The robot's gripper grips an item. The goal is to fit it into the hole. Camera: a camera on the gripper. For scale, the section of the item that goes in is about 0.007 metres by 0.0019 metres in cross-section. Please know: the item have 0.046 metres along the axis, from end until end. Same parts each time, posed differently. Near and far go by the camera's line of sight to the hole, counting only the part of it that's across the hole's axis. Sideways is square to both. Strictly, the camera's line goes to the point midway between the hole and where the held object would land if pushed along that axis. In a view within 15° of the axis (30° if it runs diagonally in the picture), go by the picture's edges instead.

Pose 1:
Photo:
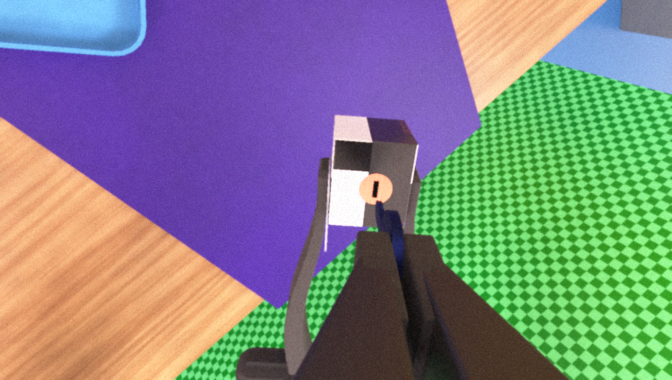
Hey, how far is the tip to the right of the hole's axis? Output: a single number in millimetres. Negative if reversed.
0
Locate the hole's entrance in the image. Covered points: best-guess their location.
[375, 189]
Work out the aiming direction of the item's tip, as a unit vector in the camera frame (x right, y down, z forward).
[0.01, -0.42, 0.91]
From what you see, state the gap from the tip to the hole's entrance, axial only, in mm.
12 mm

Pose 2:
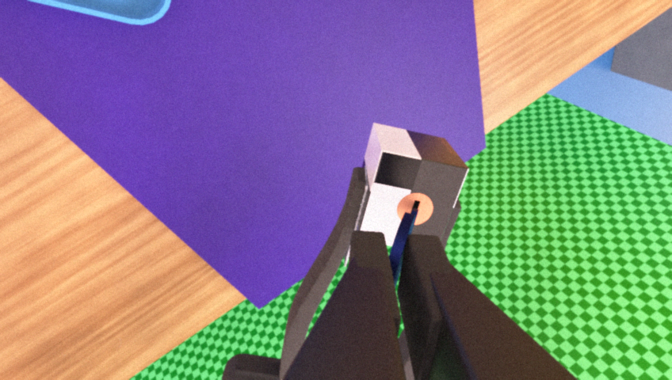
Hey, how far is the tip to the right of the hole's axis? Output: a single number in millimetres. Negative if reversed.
0
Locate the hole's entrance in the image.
[414, 209]
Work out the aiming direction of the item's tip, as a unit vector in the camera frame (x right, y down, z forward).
[0.33, -0.35, 0.88]
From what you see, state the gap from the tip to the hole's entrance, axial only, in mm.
2 mm

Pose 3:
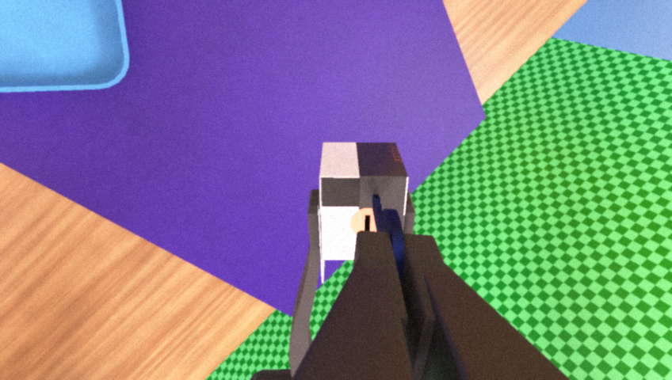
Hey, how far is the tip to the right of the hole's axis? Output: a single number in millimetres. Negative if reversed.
+4
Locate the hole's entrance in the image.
[367, 223]
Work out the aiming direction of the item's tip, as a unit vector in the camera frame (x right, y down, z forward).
[-0.02, -0.48, 0.88]
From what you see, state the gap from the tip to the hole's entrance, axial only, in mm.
1 mm

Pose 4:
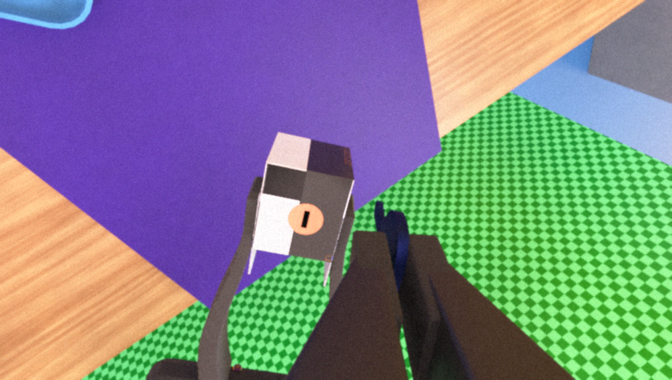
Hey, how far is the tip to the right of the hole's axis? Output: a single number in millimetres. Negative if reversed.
+27
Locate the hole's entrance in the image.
[305, 219]
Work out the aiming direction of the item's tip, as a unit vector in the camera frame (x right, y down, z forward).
[0.01, -0.42, 0.91]
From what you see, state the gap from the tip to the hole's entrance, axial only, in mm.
0 mm

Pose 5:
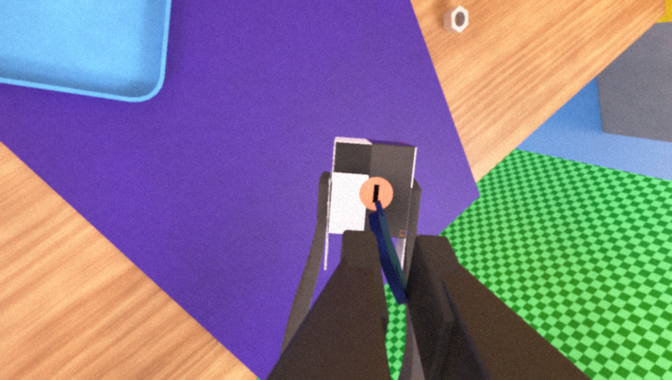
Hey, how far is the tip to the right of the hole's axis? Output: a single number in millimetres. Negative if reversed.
0
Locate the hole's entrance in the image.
[375, 193]
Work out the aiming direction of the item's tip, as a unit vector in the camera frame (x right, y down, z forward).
[0.01, -0.42, 0.91]
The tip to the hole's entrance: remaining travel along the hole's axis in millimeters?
Unclear from nearly end-on: probably 4 to 21 mm. A side view would settle it.

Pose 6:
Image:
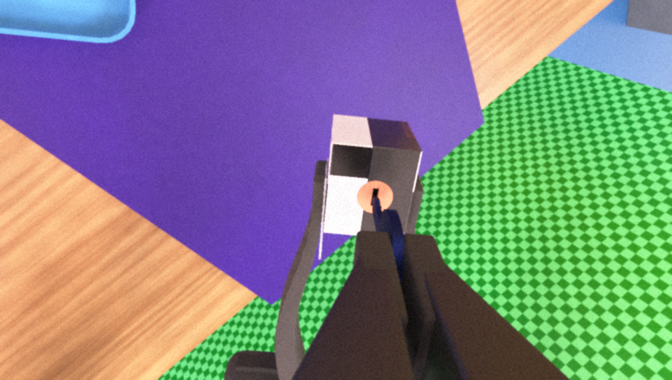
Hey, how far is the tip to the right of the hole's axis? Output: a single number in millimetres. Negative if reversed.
0
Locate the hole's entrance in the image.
[374, 197]
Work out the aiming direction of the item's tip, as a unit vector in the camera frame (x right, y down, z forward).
[-0.02, -0.46, 0.89]
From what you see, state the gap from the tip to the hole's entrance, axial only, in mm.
2 mm

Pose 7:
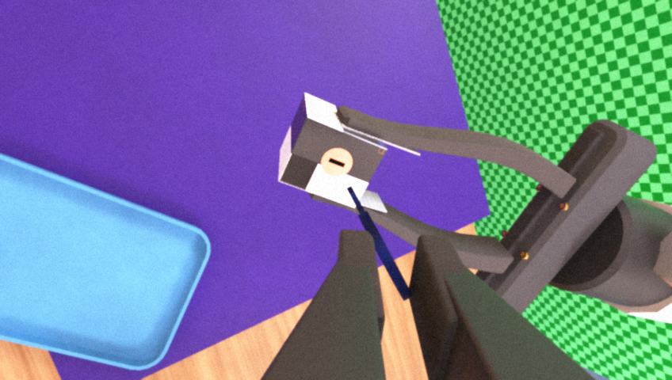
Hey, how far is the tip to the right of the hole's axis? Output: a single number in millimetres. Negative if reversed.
+2
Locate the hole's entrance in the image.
[336, 162]
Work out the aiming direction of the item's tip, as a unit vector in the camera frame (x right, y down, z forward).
[-0.27, -0.56, 0.79]
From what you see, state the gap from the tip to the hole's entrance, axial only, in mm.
29 mm

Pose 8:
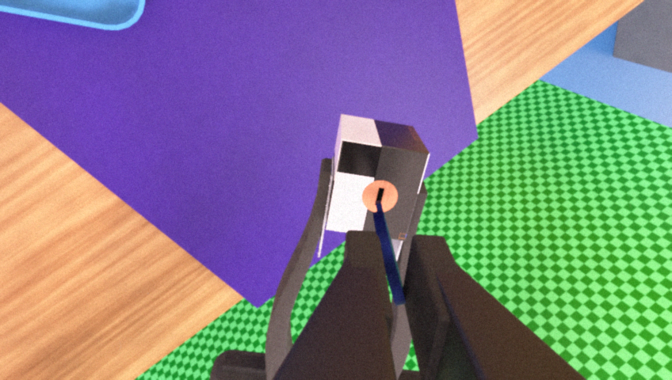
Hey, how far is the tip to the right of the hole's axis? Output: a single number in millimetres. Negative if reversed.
-1
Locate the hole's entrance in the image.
[379, 196]
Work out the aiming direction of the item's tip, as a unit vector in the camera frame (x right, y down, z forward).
[0.01, -0.42, 0.91]
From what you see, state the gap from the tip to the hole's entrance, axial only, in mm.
2 mm
